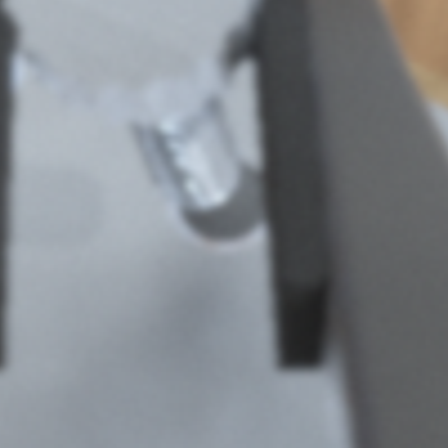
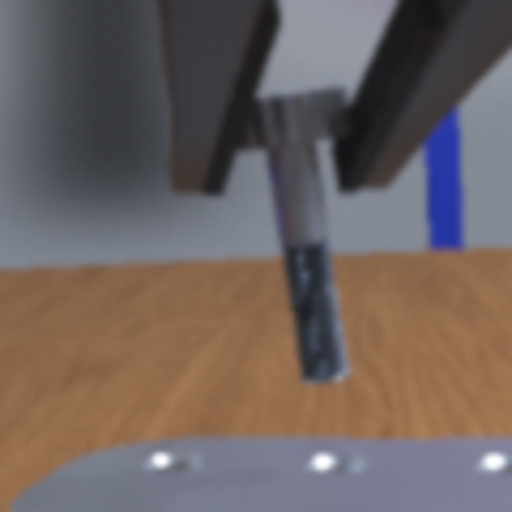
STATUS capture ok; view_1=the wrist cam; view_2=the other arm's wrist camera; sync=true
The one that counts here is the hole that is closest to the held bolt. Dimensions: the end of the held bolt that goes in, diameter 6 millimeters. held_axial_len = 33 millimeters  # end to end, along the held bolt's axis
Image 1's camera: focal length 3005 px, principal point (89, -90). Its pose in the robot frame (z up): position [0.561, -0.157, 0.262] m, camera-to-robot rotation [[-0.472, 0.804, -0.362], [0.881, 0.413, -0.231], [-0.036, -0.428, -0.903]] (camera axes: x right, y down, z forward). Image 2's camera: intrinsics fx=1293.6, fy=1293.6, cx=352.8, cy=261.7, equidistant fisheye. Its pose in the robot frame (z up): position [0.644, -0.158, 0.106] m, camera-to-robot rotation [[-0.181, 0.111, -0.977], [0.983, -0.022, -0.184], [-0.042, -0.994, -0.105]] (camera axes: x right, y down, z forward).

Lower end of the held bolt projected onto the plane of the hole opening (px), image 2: (329, 470)

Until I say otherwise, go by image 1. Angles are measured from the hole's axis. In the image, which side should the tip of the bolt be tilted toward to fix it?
Left

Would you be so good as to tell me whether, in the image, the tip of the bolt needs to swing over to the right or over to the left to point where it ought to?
It needs to swing 6° over to the left.
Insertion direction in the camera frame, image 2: [0.04, 0.99, 0.11]
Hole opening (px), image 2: (339, 464)
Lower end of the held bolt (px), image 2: (325, 377)
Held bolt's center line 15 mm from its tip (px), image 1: (167, 86)
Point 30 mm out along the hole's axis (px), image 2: (328, 213)

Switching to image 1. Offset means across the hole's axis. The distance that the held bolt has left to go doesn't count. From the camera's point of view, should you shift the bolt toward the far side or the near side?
The far side

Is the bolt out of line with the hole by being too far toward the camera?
Yes
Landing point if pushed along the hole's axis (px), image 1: (196, 224)
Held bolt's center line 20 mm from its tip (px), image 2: (299, 207)
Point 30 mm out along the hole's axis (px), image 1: (225, 24)

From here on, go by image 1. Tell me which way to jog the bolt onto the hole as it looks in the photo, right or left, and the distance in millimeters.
Right, 1.8 millimeters

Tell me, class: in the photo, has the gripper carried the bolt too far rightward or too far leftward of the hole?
It has carried it too far leftward.
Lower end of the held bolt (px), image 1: (196, 167)
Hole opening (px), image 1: (223, 195)
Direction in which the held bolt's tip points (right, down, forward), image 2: [0.14, 0.98, 0.16]
